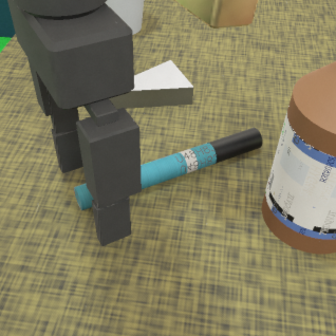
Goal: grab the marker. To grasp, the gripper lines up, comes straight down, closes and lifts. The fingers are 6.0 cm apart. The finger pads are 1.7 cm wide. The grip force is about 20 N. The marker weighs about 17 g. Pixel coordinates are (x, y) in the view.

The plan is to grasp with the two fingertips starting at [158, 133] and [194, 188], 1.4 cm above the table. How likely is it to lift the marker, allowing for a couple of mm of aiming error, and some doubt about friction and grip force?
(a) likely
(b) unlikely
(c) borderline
b
